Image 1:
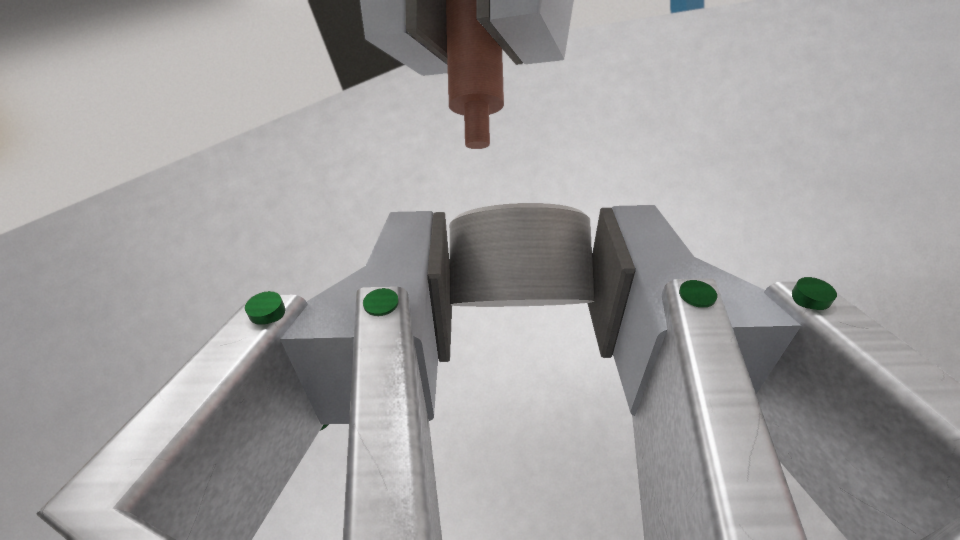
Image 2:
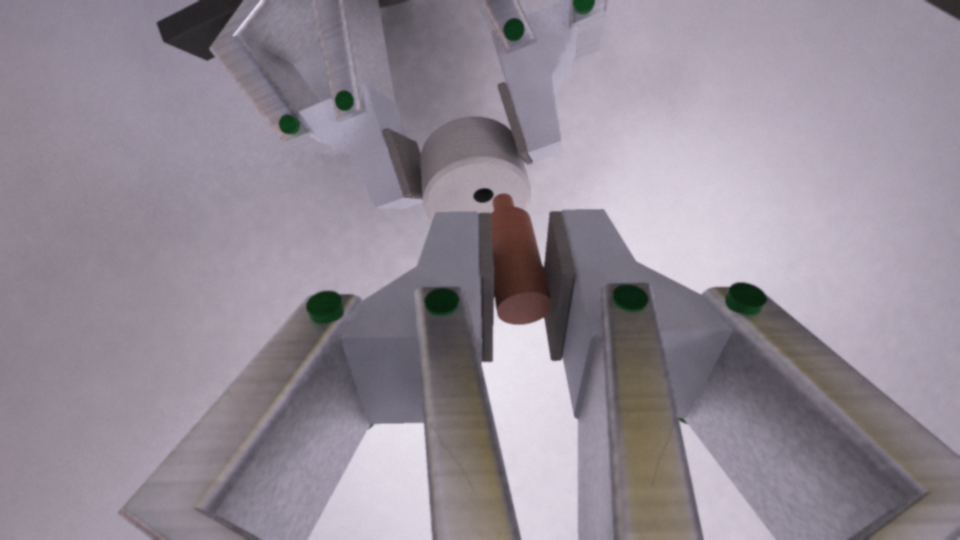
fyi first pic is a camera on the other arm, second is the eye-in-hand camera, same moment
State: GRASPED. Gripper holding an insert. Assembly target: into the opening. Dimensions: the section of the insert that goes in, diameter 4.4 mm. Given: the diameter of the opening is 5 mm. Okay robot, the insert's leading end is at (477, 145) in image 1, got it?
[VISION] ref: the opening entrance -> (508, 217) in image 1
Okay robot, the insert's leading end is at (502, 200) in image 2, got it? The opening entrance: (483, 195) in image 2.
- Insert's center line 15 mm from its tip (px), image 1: (475, 61)
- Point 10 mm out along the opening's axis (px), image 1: (507, 166)
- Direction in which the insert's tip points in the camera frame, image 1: [0.03, 1.00, -0.07]
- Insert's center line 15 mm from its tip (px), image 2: (513, 253)
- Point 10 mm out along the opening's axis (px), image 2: (488, 226)
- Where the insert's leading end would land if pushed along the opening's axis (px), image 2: (495, 165)
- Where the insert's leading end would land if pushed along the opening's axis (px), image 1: (478, 208)

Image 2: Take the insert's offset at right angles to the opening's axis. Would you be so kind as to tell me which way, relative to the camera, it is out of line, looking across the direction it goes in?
Toward the camera

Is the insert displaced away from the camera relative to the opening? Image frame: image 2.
No

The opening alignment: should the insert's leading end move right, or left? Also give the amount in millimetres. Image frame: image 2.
4.0 mm left

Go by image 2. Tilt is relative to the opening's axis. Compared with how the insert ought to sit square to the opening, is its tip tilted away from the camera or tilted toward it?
Away from the camera

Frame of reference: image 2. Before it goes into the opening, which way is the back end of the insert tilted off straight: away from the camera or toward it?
The back end is tilted 3° toward the camera.

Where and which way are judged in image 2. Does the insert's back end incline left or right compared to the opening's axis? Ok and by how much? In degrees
0°

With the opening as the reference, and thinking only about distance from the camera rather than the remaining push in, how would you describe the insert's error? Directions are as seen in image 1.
Closer to the camera than the target

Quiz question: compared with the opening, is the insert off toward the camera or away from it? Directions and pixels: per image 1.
Toward it
